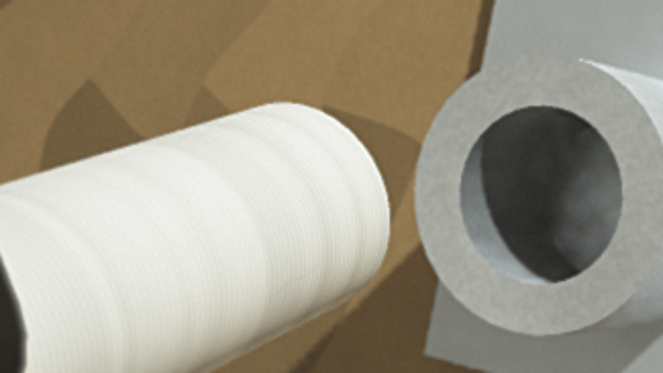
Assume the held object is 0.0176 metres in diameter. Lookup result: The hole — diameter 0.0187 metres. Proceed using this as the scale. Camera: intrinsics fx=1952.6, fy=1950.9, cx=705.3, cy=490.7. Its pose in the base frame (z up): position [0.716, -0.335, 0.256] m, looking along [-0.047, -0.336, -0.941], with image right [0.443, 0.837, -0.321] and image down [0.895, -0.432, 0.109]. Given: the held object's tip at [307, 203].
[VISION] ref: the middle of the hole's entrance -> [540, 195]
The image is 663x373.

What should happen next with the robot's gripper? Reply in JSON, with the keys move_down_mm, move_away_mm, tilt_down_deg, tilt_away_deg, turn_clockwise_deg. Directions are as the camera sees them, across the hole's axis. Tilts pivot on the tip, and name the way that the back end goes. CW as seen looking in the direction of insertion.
{"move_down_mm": -2.3, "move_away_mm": -2.2, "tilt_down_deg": -13, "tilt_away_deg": 1, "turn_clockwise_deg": 0}
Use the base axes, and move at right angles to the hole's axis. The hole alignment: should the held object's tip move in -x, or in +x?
-x
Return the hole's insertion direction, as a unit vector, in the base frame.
[0.00, 0.00, -1.00]
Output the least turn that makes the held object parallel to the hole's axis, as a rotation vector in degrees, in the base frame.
[-7, -12, 0]
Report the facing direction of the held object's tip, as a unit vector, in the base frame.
[-0.20, 0.11, -0.97]
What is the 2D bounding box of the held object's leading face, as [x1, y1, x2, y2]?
[237, 123, 379, 281]
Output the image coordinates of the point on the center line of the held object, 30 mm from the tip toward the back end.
[96, 289]
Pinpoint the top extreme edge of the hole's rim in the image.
[545, 105]
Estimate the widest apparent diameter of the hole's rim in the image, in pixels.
179 px
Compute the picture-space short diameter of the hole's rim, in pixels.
162 px
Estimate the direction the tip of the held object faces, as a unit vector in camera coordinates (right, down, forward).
[0.32, -0.33, 0.89]
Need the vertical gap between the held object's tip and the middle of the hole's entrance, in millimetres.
44 mm
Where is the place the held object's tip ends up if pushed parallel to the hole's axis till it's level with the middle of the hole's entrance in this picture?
[519, 215]
